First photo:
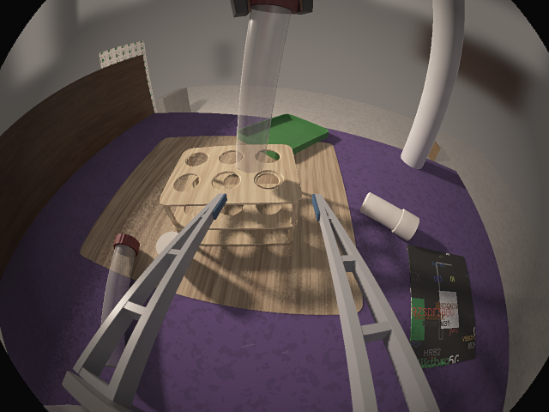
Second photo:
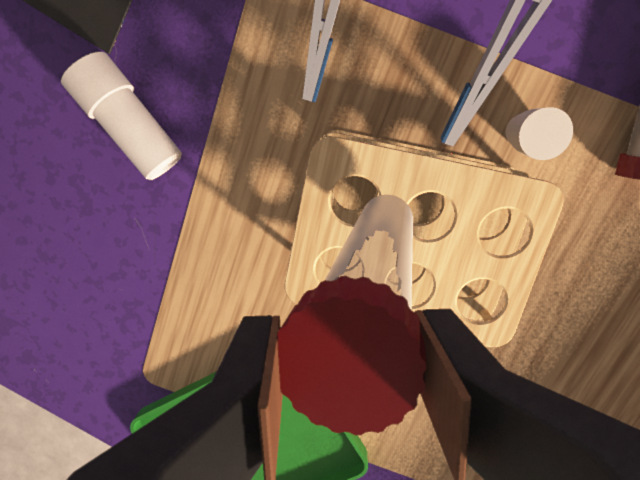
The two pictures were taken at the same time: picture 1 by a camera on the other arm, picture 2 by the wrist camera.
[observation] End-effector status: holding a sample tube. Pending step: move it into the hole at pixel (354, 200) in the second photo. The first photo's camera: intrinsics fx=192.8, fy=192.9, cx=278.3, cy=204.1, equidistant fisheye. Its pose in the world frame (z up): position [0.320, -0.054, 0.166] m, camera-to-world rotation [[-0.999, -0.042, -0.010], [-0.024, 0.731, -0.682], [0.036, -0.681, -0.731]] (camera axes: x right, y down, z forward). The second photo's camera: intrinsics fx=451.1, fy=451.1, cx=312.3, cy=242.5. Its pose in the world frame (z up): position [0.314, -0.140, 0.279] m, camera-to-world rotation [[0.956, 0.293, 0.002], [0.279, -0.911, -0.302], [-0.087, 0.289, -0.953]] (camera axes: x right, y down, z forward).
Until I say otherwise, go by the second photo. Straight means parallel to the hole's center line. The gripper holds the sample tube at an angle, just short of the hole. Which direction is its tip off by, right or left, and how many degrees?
Right, 7 degrees

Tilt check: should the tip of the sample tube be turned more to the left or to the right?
left

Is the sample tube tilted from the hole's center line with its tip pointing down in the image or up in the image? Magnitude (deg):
Down, 1°

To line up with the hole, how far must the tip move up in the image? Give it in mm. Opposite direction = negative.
5.9
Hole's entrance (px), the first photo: (269, 179)
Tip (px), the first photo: (249, 165)
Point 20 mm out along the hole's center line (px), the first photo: (269, 159)
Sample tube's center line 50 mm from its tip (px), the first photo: (256, 107)
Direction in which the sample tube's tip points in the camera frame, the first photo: [-0.16, 0.68, 0.71]
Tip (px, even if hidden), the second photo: (386, 219)
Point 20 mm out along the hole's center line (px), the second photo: (354, 209)
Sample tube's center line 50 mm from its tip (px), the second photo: (378, 249)
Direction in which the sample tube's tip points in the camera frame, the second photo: [0.21, -0.27, 0.94]
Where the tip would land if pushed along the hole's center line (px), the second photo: (385, 213)
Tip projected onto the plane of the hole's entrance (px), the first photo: (250, 177)
